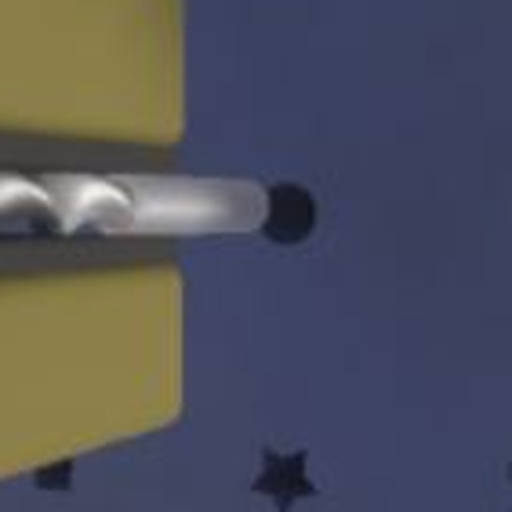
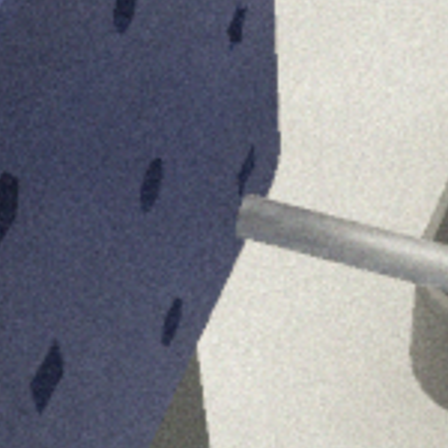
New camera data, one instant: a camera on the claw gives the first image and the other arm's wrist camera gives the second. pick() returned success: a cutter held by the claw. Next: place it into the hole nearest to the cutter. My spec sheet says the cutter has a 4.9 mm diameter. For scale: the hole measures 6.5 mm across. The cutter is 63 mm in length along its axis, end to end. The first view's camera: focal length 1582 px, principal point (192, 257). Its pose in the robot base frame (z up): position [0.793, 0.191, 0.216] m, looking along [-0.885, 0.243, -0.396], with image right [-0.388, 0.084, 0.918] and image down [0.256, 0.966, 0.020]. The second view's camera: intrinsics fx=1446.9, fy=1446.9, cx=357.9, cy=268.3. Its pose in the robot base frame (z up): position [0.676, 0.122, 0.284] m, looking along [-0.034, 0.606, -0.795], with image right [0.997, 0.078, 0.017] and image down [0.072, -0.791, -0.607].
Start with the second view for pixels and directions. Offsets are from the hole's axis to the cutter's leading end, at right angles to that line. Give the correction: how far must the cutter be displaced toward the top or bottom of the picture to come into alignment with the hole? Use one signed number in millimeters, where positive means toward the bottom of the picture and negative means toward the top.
-0.6 mm
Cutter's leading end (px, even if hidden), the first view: (246, 206)
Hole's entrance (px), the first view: (286, 213)
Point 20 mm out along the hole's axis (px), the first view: (209, 214)
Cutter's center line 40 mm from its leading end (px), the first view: (43, 203)
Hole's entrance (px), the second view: (151, 185)
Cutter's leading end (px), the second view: (239, 214)
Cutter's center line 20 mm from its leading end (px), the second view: (413, 259)
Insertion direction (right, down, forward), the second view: [-0.95, -0.25, 0.17]
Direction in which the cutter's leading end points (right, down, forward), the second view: [-0.95, -0.25, 0.17]
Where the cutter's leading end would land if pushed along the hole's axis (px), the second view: (148, 190)
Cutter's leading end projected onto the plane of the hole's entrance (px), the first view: (285, 206)
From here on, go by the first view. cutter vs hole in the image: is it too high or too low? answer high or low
high
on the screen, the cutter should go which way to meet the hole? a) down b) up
a
